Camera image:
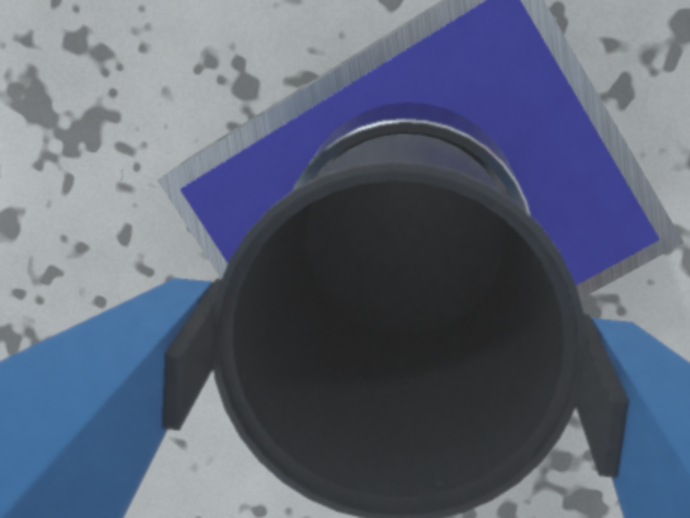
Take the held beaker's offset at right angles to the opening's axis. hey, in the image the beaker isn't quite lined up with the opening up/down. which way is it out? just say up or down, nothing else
up
